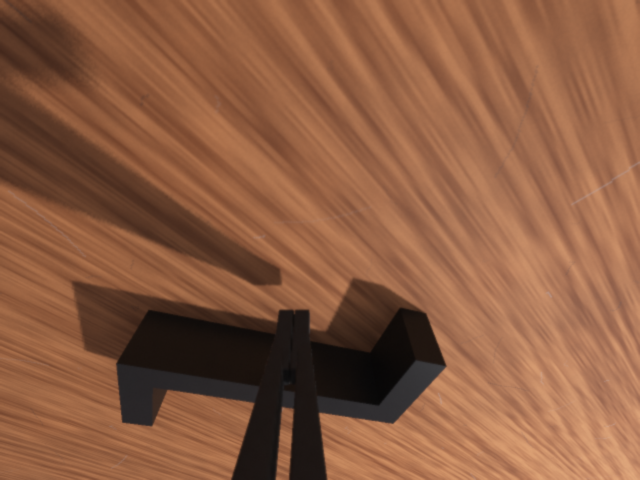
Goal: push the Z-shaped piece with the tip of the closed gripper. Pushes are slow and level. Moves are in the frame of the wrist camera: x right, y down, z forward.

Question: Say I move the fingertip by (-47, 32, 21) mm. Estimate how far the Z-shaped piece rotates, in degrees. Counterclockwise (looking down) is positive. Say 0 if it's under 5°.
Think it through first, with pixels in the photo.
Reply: The push goes from (294, 316) to (208, 367).
In the photo, it goes mostly left.
The center of mass is at (273, 368).
The push's line passes above the center of mass.
Pushing left, above the center of mass, turns it counterclockwise.
Answer: 15
